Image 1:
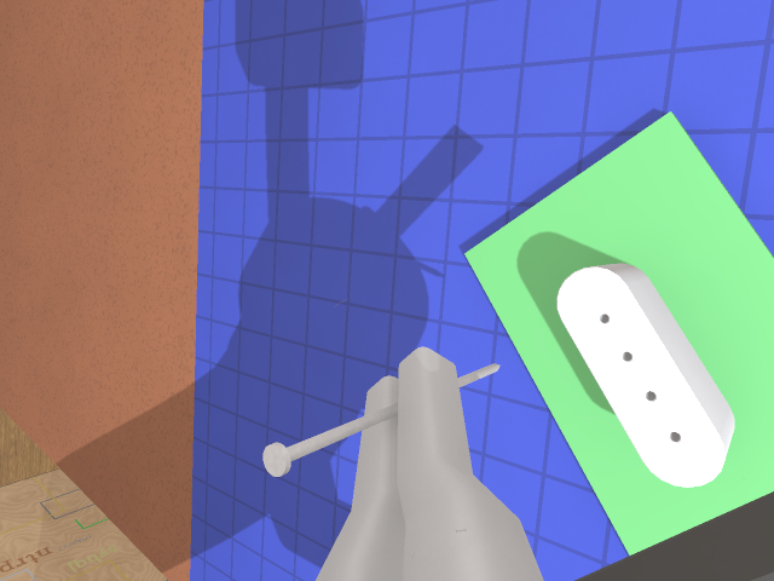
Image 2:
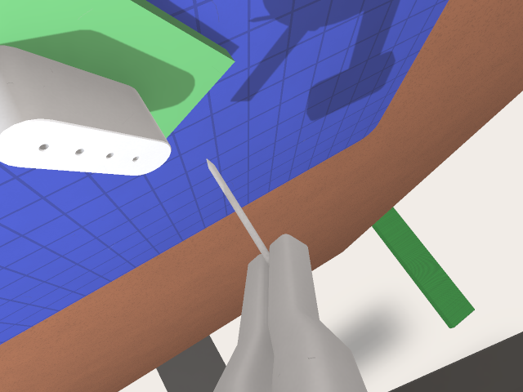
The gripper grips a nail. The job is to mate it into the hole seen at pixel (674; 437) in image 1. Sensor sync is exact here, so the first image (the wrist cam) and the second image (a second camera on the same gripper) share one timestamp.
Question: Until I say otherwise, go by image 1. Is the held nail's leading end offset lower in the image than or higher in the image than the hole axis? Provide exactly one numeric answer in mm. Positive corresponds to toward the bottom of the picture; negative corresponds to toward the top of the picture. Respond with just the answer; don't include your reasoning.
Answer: -16.0

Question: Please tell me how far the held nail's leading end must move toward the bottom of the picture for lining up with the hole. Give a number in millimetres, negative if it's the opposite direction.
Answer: 16.0

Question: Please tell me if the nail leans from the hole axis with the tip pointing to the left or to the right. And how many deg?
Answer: 0.6° left

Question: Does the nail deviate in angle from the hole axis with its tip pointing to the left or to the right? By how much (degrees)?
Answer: 0.6° left

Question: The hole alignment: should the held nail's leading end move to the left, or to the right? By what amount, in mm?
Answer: 36.7 mm right
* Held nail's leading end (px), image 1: (499, 365)
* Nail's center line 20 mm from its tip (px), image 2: (239, 211)
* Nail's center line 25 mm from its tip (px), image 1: (450, 386)
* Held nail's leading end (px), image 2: (206, 159)
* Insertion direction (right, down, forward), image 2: [-0.53, -0.79, 0.31]
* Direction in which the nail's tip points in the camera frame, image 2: [-0.52, -0.80, 0.30]
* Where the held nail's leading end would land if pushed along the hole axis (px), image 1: (528, 353)
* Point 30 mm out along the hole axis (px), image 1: (648, 480)
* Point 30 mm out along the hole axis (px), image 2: (88, 239)
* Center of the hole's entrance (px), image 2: (44, 147)
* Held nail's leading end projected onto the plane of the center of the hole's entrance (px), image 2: (178, 114)
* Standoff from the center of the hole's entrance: 18.9 mm

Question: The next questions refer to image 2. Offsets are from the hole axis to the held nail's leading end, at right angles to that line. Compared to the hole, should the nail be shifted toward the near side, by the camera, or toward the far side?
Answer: Toward the near side, 12.4 mm.

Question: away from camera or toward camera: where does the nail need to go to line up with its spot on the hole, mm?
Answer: toward camera, 12.4 mm
